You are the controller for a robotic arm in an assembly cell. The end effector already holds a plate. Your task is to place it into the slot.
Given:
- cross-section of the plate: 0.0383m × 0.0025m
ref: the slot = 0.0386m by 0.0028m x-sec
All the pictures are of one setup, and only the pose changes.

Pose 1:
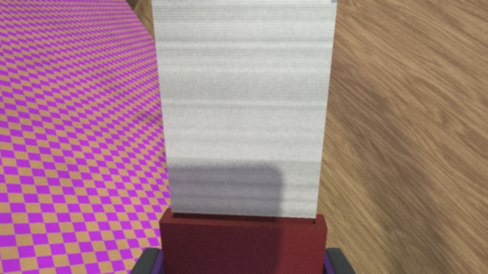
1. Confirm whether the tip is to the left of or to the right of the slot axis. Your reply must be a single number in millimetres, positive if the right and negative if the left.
0.0
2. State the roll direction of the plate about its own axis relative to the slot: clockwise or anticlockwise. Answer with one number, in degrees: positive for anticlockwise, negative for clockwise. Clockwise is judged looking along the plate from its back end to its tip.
0
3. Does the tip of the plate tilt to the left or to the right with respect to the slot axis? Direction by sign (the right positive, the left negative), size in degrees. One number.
0
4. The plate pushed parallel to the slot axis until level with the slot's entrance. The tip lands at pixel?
[242, 218]

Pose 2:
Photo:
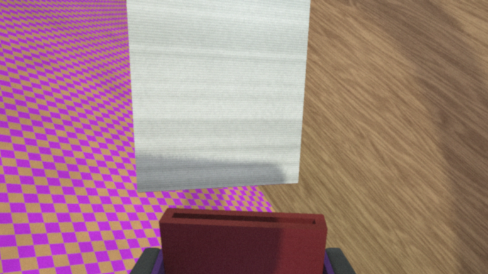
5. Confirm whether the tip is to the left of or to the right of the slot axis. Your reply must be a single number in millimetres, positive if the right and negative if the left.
-5.1
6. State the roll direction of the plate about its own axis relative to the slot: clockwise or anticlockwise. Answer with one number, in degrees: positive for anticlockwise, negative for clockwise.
22
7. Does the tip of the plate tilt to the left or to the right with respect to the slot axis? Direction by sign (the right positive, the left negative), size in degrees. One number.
-2
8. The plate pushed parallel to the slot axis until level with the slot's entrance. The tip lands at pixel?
[223, 232]

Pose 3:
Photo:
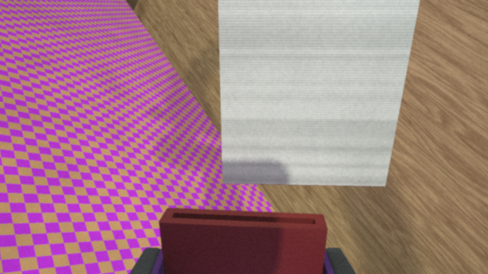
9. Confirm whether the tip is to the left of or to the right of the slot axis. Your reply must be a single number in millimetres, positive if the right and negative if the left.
14.8
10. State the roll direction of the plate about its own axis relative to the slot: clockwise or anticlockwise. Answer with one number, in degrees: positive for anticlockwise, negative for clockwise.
2
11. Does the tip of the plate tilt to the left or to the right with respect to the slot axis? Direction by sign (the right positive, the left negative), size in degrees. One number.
0
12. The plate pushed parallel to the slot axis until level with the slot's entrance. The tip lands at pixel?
[299, 228]

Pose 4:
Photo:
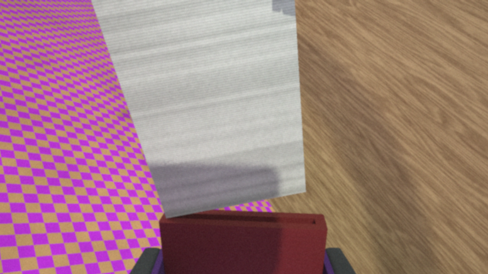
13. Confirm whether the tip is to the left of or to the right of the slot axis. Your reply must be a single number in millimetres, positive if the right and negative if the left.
-1.8
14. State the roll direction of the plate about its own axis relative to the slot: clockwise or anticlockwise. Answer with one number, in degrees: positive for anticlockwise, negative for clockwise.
11
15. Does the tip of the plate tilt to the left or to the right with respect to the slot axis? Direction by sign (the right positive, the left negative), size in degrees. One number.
9
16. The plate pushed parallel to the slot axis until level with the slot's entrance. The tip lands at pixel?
[236, 213]

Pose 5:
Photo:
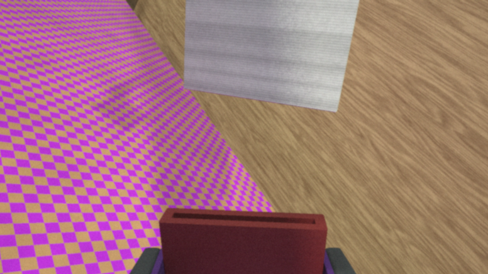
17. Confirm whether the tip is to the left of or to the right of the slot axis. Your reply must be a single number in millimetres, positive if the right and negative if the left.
3.1
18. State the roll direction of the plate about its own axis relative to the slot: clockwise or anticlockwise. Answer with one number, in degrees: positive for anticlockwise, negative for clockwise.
-17
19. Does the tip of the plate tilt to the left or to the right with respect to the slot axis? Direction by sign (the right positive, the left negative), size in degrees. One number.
-5
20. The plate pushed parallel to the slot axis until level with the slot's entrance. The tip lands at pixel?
[254, 213]

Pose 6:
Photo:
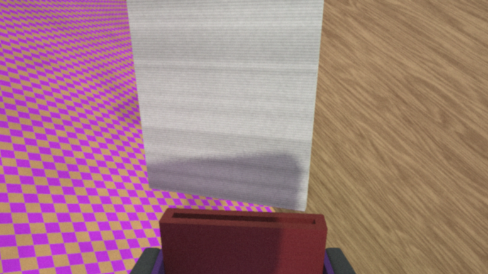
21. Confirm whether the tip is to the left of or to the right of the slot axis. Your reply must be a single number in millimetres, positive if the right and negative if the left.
-4.8
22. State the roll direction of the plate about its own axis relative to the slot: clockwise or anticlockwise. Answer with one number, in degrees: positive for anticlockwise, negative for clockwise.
-13
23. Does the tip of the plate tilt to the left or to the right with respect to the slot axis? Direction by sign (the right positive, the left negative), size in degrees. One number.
0
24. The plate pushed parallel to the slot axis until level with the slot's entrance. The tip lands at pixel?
[224, 235]

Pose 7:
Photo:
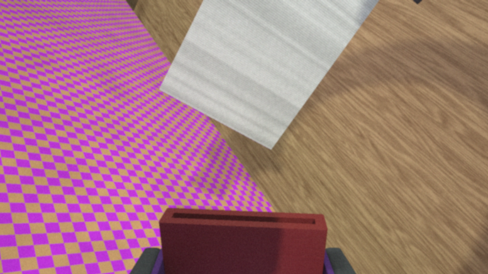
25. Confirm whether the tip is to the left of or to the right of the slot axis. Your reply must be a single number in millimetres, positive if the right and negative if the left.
-6.5
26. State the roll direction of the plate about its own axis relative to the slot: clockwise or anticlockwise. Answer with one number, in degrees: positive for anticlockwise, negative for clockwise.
13
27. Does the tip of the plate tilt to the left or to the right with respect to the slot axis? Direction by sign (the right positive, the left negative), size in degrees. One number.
-32
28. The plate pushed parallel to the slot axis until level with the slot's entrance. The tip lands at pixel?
[220, 185]

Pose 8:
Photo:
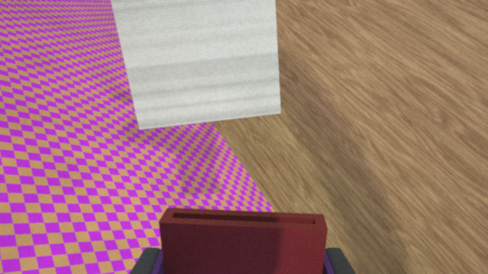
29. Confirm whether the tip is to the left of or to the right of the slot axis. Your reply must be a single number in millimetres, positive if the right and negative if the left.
-8.1
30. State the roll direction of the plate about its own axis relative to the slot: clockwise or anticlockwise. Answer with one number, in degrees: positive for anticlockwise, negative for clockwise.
10
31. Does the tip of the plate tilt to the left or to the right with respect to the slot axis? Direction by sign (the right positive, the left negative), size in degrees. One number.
5
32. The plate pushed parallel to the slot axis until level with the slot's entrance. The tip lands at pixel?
[213, 199]
